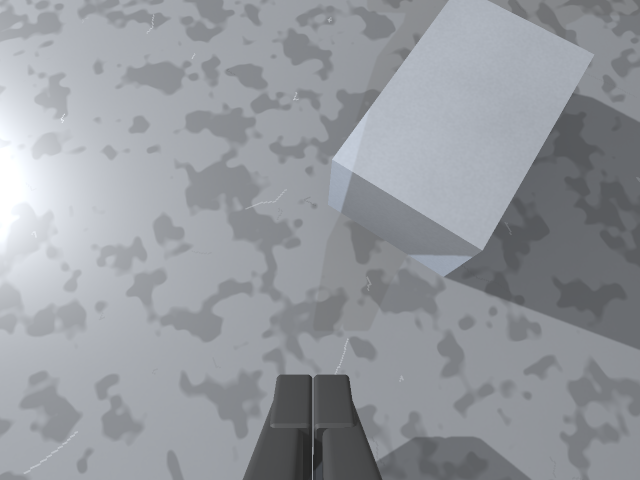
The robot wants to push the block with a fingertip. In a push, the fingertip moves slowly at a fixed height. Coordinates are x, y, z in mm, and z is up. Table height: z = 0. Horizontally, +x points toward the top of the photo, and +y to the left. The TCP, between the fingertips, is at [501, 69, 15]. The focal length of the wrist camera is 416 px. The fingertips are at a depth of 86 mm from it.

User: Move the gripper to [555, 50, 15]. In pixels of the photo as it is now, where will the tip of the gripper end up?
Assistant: [393, 166]

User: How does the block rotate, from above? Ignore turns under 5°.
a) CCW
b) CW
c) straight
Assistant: b
